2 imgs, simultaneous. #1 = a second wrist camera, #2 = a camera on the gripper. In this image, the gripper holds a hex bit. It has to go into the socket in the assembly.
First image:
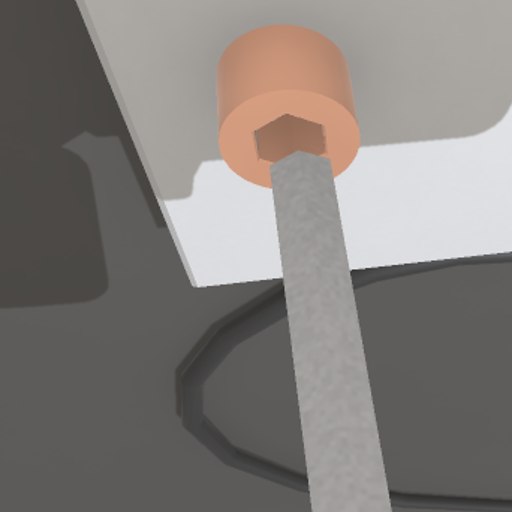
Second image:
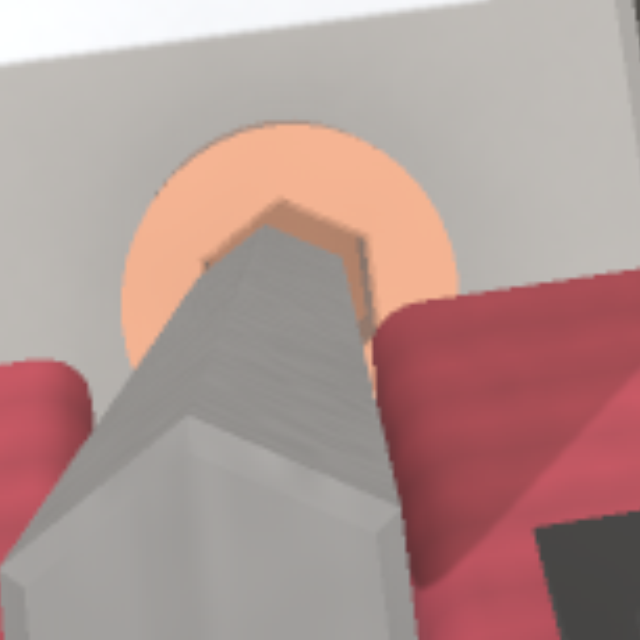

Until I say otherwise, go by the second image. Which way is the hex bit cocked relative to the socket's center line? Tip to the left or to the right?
Right

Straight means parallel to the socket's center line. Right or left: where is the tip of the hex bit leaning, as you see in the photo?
right

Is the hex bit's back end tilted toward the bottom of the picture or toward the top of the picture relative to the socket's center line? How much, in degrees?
Up, 1 degree

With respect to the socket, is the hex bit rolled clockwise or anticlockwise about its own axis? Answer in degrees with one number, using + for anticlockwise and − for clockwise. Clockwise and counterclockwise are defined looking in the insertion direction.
0
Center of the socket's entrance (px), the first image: x=290, y=143
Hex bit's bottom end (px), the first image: x=301, y=170
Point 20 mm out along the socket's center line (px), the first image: x=311, y=338
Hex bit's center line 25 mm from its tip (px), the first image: x=341, y=440
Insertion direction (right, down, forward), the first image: [-0.16, -0.85, 0.50]
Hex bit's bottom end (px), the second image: x=275, y=310
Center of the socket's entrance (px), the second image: x=290, y=298
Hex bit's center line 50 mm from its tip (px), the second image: x=229, y=573
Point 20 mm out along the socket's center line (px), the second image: x=307, y=366
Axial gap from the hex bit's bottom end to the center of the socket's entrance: 3.3 mm
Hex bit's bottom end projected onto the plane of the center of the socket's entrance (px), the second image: x=273, y=301
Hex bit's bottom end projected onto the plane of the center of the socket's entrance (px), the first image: x=298, y=143
